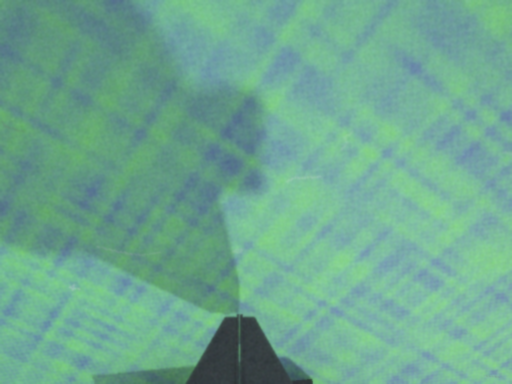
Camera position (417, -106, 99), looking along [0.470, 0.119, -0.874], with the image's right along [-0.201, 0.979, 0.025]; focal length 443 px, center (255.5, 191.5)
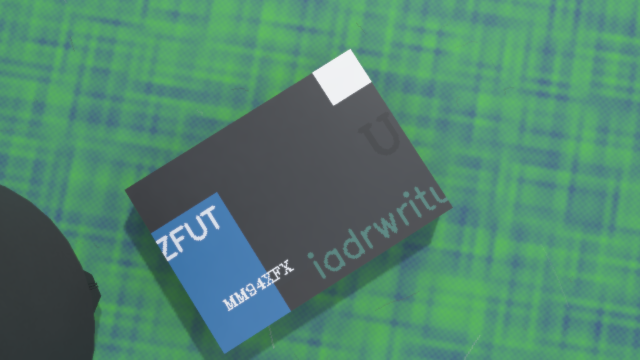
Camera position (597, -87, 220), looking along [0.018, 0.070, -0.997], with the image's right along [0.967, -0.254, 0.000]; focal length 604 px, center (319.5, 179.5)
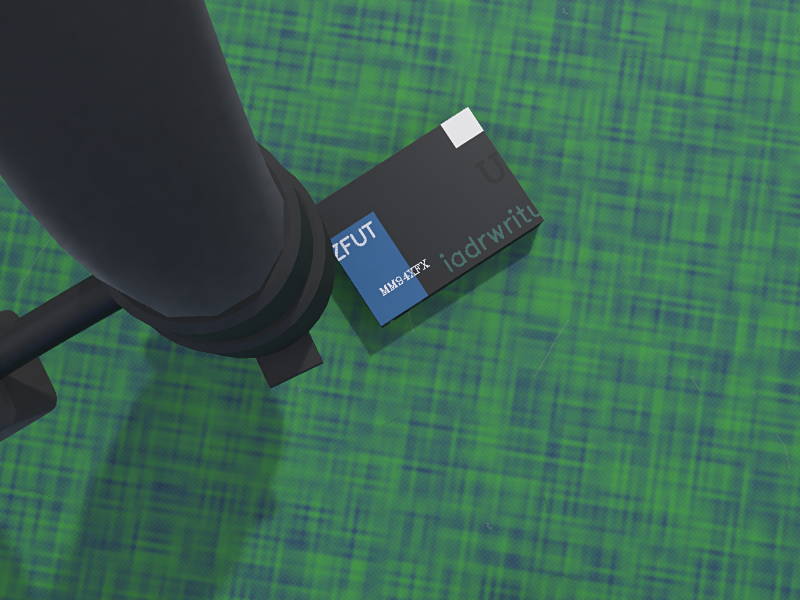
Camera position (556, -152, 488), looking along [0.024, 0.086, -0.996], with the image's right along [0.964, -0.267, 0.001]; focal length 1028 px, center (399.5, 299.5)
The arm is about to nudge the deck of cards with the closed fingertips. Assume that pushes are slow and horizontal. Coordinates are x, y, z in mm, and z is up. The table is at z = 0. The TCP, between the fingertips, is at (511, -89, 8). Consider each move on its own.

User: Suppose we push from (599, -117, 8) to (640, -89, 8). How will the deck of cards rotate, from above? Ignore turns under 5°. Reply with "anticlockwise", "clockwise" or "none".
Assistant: anticlockwise

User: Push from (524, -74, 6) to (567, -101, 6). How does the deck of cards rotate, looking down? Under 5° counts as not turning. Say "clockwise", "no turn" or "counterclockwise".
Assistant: counterclockwise

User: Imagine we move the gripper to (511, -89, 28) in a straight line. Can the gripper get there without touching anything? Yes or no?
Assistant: Yes
